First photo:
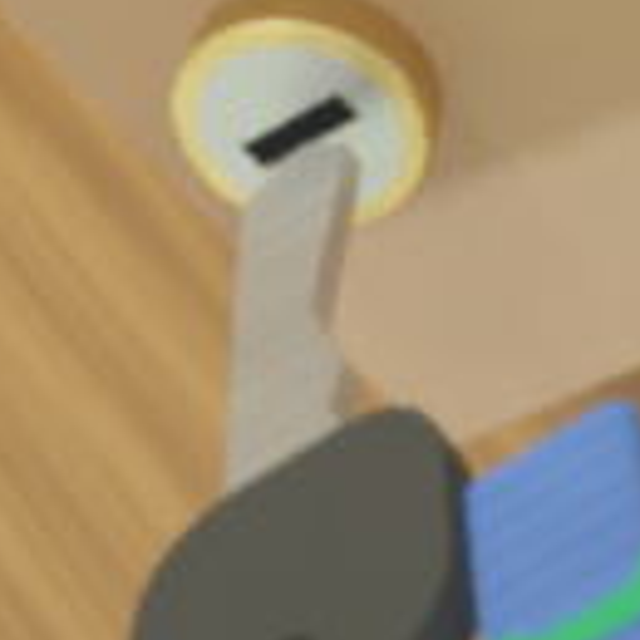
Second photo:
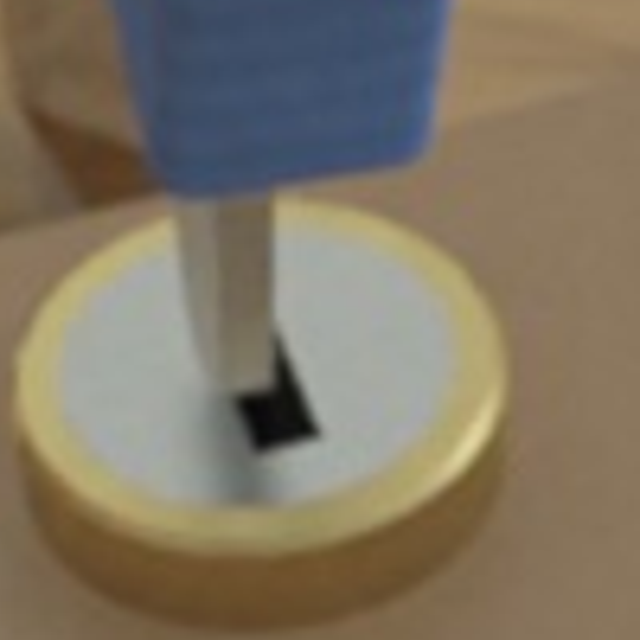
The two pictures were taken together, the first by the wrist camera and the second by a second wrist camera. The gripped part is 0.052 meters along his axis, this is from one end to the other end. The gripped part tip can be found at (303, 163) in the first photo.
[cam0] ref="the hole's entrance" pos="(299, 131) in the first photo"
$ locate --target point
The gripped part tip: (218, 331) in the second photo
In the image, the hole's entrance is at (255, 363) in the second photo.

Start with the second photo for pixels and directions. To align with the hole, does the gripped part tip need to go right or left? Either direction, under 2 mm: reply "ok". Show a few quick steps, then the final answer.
Tip at (218, 331), hole at (255, 363)
Gap along the axis ≈ 1.9 mm
Pushed straight in, it lands at (223, 369)
Its miss has a component of 32.9 px left
Scale that way ≈ 27.36 px/mm
Offset = 32.9 / 27.36 = 1.2 mm
Answer: ok
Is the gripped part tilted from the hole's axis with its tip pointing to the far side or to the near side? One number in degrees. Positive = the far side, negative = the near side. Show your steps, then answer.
Tip at (218, 331)
10 mm back along its center line: (227, 187)
If it were straight, that would be at (195, 122)
The difference has a component of 57.4 px to the near side
At about 19.58 px/mm, that's 57.4 / 19.58 = 2.9 mm
Its back end leans asin(2.9 / 10) = 17° that way, so its tip points to the far side
Answer: 17
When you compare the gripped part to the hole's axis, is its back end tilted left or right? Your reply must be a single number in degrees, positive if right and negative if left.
5
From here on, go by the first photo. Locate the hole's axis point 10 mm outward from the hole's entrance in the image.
(264, 234)
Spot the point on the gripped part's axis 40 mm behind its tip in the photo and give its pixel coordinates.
(300, 573)
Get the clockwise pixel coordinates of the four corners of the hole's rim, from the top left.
(238, 145), (337, 91), (362, 117), (263, 170)
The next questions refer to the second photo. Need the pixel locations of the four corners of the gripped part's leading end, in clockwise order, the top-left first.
(184, 305), (238, 296), (253, 357), (198, 366)
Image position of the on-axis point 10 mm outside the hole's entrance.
(234, 158)
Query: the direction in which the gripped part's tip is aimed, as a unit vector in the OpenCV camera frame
[0.01, 0.40, 0.92]
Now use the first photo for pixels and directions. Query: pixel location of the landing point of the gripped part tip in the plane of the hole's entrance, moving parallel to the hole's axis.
(309, 144)
